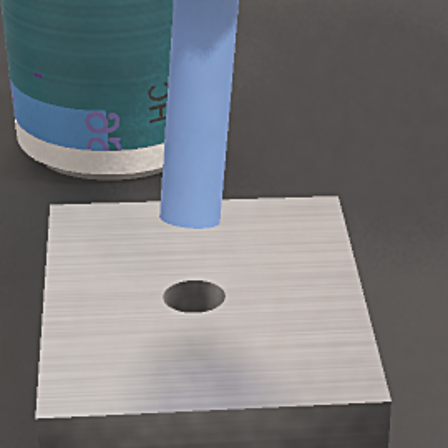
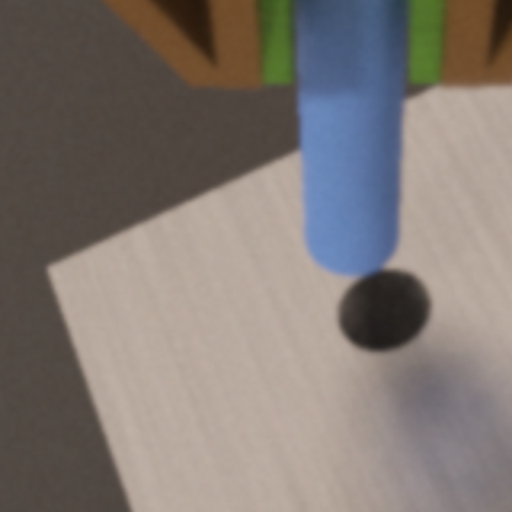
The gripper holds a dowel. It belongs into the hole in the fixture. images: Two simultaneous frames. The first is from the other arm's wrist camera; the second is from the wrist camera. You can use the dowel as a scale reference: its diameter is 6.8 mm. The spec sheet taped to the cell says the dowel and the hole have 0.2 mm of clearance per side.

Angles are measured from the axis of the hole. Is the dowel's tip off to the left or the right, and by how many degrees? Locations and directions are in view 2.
The left, 12°
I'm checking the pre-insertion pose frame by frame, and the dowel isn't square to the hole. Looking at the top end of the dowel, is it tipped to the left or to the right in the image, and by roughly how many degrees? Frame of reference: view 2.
To the right, about 12°
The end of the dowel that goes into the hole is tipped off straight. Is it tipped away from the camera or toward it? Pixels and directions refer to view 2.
away
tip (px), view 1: [189, 219]
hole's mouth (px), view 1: [194, 296]
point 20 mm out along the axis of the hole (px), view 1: [188, 138]
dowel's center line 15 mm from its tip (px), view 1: [199, 85]
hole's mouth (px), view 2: [384, 309]
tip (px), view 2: [352, 235]
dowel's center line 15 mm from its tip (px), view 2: [352, 114]
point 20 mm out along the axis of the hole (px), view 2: [320, 157]
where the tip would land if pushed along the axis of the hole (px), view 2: [382, 308]
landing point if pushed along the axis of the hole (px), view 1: [192, 296]
